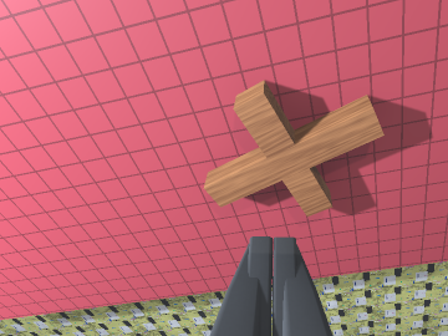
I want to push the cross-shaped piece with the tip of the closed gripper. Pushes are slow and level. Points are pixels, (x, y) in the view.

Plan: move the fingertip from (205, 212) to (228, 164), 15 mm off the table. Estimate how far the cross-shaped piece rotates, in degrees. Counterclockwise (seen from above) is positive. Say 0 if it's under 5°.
-18
